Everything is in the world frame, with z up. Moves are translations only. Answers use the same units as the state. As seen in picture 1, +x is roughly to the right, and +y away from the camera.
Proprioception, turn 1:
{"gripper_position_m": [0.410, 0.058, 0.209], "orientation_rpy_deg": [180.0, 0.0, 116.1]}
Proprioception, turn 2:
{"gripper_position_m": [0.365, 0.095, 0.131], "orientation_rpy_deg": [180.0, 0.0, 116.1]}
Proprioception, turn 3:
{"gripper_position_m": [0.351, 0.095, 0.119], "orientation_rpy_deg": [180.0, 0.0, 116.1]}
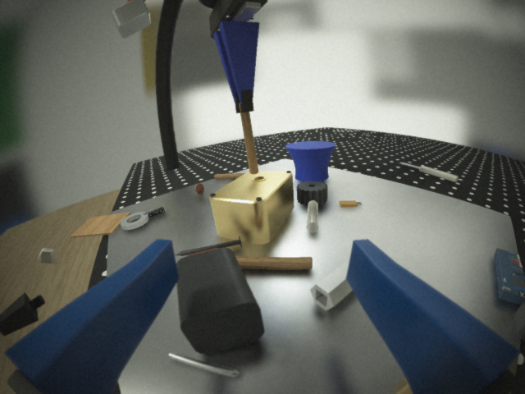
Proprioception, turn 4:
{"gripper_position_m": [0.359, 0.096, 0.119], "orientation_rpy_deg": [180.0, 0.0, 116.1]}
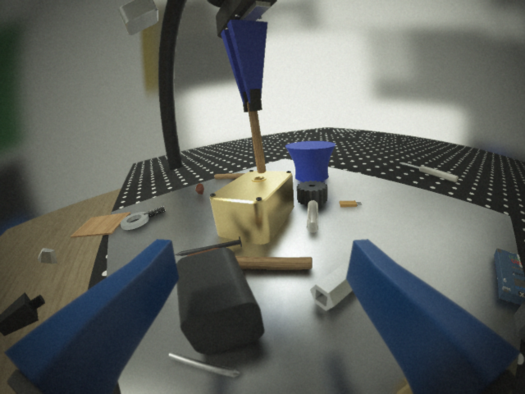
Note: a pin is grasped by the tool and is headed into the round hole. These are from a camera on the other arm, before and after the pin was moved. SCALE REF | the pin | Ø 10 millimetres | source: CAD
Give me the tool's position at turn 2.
[0.365, 0.095, 0.131]

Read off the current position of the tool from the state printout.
[0.359, 0.096, 0.119]
